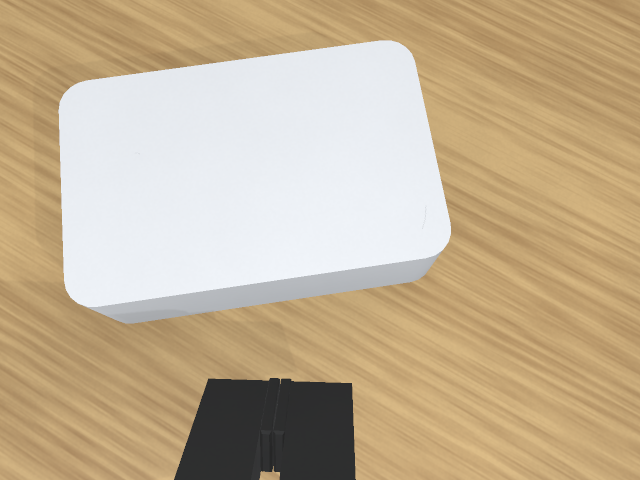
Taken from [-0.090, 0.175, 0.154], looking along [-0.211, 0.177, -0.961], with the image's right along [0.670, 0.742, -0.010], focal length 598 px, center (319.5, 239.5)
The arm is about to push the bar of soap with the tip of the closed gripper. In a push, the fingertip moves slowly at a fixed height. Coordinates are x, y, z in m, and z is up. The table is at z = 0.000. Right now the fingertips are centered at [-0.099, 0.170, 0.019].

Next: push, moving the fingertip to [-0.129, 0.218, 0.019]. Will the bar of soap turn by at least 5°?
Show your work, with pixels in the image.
The push goes from [280, 396] to [349, 163].
In the image, it goes mostly up.
The center of mass is at [254, 185]. Projected to the push's height, it's at [251, 175].
The push's line passes right of the center of mass.
Pushing up, right of the center of mass, turns it counterclockwise.
Answer: Yes
